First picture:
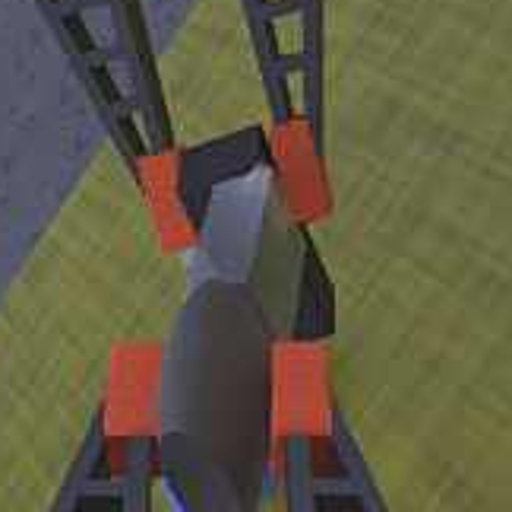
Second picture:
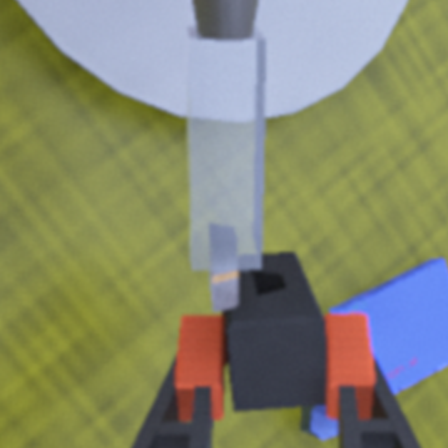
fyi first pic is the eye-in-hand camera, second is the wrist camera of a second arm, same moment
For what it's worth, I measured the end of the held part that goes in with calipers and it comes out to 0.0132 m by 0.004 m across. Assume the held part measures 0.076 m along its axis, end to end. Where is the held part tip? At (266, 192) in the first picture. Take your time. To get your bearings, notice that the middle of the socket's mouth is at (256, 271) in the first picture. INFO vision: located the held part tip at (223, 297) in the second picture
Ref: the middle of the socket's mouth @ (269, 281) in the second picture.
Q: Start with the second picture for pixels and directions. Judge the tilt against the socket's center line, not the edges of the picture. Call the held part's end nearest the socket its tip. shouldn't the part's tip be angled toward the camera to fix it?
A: yes
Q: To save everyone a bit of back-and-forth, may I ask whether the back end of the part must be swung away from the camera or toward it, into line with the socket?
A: Away
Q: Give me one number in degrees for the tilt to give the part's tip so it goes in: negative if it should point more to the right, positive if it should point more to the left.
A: -4°
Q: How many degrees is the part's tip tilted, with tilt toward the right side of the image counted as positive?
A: -4°
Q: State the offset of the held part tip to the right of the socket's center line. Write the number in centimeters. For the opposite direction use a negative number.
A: -0.81
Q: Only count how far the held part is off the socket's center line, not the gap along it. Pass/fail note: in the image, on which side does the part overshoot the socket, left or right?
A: Left
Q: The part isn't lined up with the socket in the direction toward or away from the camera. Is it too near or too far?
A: Too near
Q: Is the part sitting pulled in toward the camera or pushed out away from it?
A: Pulled in toward the camera, 17.6 mm.
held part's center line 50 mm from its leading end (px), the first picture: (228, 365)
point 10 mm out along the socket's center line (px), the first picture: (254, 302)
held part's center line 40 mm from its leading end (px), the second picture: (224, 45)
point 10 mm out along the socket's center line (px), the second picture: (266, 228)
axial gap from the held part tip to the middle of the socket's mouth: 0.33 cm
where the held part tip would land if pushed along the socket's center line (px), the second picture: (224, 316)
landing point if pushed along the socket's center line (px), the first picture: (266, 182)
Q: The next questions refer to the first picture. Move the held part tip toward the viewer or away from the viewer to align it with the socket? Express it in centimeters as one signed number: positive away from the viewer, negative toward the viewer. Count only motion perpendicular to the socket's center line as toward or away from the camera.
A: +1.94
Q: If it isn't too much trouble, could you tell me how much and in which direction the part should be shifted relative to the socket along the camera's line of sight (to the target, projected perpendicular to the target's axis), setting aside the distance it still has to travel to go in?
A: 19.4 mm away from the camera
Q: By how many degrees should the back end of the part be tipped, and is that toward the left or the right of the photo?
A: 5°, toward the right.
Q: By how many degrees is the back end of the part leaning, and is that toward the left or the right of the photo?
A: 5°, toward the left.
